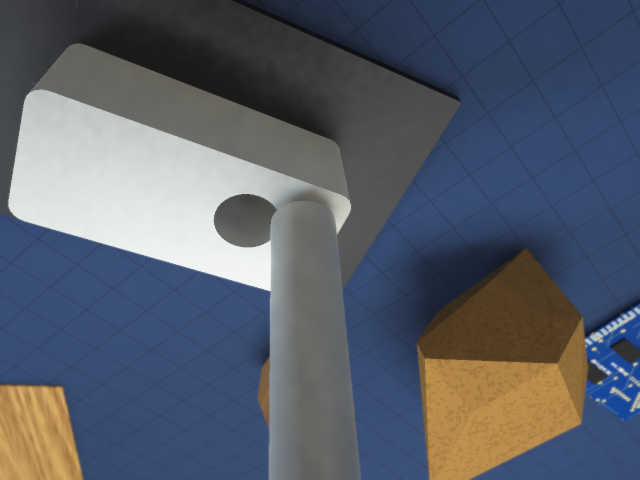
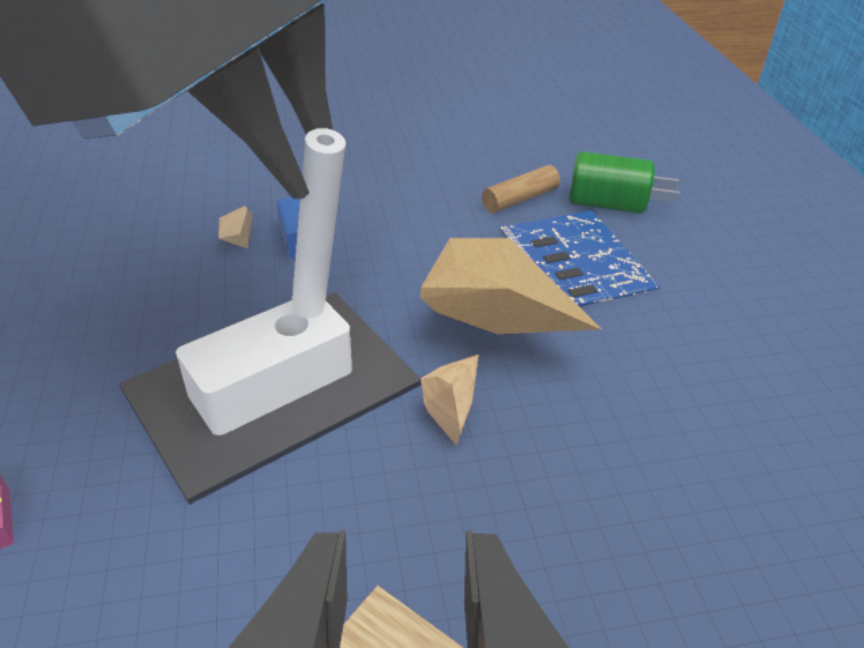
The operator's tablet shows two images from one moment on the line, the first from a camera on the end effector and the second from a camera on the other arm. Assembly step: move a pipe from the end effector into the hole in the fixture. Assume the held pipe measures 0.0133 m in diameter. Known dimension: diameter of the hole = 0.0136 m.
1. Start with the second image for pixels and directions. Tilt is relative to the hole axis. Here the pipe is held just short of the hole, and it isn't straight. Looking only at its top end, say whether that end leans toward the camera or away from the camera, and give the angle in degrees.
Toward the camera, 8°
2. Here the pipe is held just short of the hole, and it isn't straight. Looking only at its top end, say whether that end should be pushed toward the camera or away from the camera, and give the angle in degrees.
Away from the camera, 8°
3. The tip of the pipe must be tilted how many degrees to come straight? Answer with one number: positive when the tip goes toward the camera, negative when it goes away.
+8°
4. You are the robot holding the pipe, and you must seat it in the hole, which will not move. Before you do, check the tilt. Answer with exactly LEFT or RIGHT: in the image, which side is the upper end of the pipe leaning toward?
RIGHT
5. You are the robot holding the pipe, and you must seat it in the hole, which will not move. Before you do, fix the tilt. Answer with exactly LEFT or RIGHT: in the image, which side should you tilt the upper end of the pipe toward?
LEFT
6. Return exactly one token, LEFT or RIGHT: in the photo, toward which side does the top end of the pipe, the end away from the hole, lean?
RIGHT
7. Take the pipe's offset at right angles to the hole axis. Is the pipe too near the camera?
No
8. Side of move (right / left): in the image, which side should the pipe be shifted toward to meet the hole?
Left
